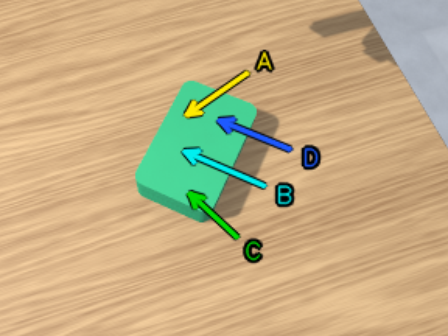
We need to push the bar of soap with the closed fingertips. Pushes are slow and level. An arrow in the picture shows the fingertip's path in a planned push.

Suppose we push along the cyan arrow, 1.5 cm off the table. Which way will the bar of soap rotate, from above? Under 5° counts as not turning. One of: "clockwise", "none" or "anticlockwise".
clockwise
